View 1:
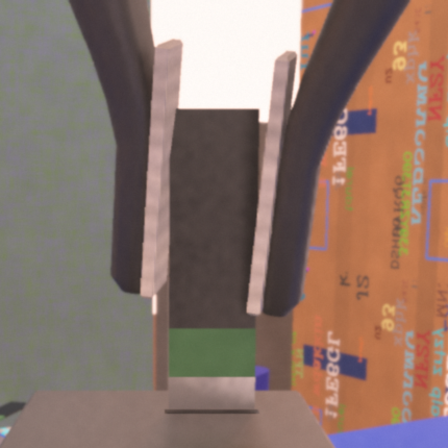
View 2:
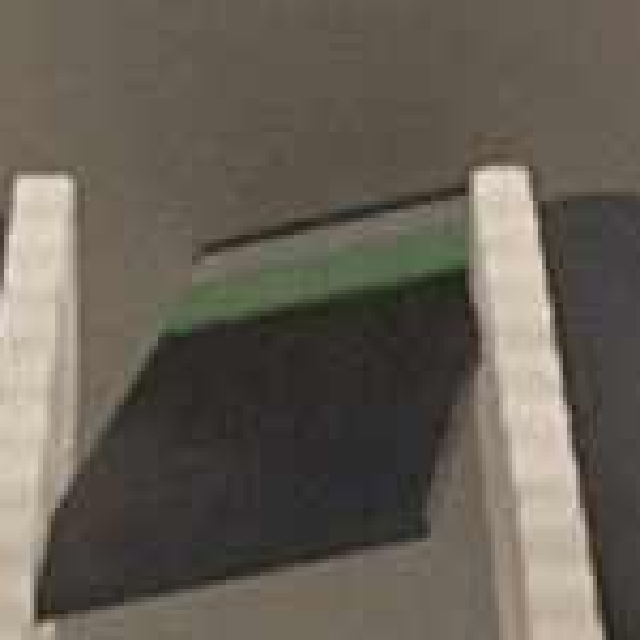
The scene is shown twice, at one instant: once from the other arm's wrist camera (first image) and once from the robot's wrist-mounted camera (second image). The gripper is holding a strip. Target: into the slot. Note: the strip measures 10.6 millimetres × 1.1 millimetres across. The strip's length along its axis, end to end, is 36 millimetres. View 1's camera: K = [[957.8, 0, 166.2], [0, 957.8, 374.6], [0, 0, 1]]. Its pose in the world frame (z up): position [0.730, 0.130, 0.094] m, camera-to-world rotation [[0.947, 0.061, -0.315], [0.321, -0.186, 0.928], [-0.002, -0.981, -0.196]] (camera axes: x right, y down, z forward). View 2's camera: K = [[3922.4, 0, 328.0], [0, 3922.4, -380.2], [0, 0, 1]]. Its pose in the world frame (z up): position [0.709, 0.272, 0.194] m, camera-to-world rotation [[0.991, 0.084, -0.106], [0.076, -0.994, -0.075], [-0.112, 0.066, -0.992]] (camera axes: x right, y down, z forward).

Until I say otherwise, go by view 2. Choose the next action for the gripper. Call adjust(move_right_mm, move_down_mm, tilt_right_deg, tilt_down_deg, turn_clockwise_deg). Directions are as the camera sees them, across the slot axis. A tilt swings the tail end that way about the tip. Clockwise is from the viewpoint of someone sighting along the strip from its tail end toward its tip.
adjust(0.1, 0.2, 0, 0, 0)
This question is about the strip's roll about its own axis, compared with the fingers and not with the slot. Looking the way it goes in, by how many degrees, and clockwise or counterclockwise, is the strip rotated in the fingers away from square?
It's rotated 14° counterclockwise away from square.
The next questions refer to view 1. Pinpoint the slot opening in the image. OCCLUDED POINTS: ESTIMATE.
[211, 411]
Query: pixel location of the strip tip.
[211, 407]
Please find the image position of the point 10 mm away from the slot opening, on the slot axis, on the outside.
[212, 332]
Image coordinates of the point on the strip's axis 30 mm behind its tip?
[213, 161]
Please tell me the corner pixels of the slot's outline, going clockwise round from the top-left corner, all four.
[166, 410], [255, 410], [257, 413], [166, 413]
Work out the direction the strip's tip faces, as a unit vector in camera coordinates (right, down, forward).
[0.00, 0.98, 0.20]
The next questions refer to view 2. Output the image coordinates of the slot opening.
[367, 239]
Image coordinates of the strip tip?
[364, 235]
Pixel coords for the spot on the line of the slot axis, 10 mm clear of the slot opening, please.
[335, 312]
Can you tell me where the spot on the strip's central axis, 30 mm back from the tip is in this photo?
[245, 498]
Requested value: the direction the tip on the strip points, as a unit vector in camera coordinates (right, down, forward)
[0.11, -0.07, 0.99]
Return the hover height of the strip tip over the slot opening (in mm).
0.5 mm
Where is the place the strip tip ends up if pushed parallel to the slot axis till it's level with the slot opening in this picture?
[366, 232]
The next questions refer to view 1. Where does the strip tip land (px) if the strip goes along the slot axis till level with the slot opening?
[211, 411]
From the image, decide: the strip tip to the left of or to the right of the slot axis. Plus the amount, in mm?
0.0 mm
